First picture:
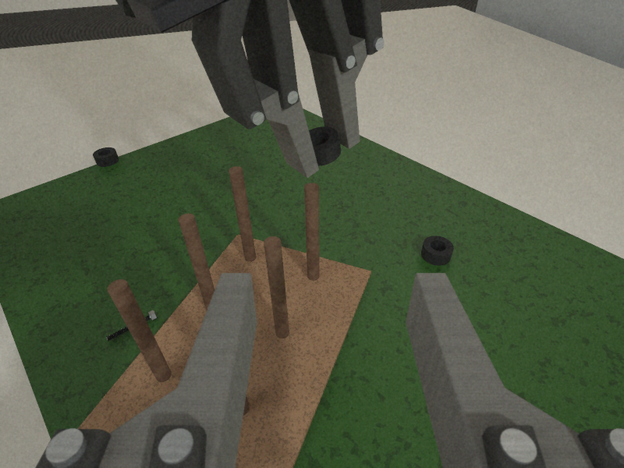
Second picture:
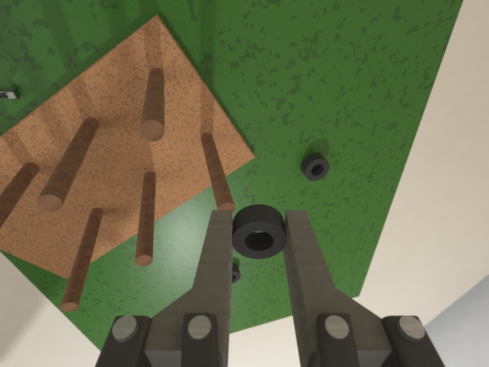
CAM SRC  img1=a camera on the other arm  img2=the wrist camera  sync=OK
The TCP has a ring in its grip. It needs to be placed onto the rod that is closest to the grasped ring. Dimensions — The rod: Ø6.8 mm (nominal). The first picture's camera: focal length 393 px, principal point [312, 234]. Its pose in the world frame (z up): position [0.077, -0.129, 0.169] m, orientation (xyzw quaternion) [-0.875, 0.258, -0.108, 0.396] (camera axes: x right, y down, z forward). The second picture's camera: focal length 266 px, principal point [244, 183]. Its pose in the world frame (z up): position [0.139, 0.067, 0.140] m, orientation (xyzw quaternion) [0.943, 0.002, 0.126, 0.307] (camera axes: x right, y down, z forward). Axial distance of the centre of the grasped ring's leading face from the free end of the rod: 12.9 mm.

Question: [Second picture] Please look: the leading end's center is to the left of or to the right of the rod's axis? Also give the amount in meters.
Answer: right, 0.0093 m

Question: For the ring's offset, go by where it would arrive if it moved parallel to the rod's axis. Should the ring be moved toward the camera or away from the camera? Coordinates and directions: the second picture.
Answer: away from the camera

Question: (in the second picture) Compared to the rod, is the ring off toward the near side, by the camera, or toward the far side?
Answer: Toward the near side, 1.0 mm.

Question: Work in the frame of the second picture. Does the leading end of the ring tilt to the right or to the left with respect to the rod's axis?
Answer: right

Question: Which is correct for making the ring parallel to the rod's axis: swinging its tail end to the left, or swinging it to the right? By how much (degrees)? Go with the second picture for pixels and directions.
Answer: right, 13°

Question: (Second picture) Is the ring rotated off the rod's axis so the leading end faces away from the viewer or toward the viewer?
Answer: away

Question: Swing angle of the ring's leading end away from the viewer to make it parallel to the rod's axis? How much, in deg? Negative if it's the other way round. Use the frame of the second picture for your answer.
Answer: -4

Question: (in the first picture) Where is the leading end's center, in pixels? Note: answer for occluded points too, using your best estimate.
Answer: [322, 153]

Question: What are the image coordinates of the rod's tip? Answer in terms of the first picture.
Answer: [311, 186]

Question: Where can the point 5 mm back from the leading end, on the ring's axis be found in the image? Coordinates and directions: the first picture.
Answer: [320, 144]

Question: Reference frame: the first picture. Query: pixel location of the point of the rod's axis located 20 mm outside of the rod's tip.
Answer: [310, 148]

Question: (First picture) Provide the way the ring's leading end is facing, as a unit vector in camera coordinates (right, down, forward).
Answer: [0.21, 0.64, 0.74]

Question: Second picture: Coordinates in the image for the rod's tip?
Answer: [226, 209]

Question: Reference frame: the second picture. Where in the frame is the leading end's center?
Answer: [258, 223]

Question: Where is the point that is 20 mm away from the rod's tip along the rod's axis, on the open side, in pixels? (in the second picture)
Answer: [237, 249]

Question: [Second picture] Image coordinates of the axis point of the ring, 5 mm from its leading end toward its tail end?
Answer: [258, 233]

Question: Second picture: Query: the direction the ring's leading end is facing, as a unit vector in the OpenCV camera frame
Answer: [0.00, -0.59, 0.81]

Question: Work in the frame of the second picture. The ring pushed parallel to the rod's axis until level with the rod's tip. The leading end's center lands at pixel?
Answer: [248, 199]

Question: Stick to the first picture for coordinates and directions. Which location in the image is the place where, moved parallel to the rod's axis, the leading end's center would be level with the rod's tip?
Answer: [322, 177]
